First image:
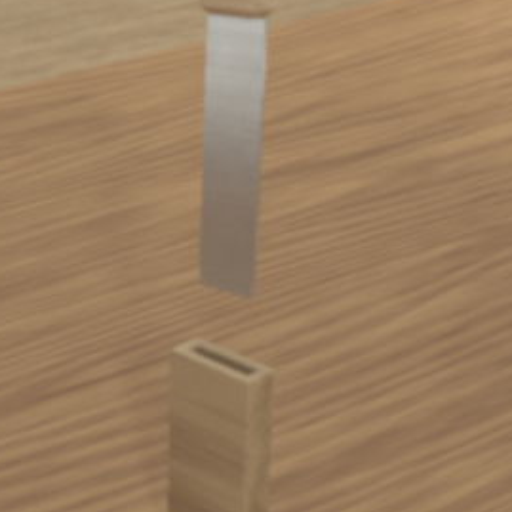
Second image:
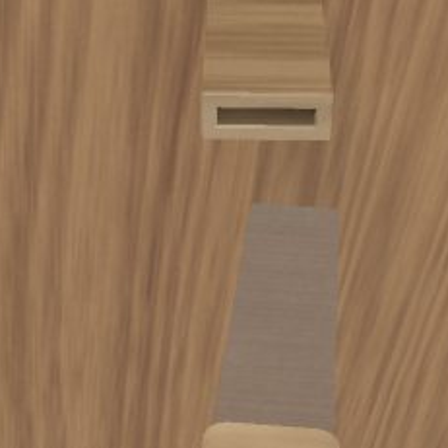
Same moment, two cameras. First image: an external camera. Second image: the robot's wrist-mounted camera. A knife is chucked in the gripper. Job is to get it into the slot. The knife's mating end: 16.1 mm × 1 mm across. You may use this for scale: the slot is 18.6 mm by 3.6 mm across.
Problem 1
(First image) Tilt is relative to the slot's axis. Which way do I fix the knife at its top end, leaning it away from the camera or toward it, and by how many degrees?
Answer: Toward the camera, 8°
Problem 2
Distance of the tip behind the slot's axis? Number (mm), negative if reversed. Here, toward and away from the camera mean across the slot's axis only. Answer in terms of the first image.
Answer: -7
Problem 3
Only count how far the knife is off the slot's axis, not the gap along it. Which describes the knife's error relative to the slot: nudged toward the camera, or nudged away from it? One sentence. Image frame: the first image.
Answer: It's nudged toward the camera.
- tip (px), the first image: (226, 291)
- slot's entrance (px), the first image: (222, 358)
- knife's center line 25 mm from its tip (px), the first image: (230, 185)
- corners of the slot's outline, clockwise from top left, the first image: (188, 348), (197, 344), (257, 369), (247, 374)
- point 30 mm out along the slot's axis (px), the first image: (226, 243)
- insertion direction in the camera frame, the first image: [0.02, 0.91, 0.41]
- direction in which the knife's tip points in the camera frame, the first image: [0.00, 0.96, 0.29]
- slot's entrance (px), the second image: (266, 118)
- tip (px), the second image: (294, 207)
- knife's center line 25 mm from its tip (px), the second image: (287, 283)
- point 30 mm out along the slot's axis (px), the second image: (268, 210)
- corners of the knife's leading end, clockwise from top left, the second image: (252, 203), (338, 208), (337, 210), (252, 205)
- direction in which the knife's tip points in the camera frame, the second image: [0.10, -0.62, 0.78]
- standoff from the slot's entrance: 21 mm
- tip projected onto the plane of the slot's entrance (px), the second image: (291, 143)
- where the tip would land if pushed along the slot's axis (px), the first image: (223, 373)
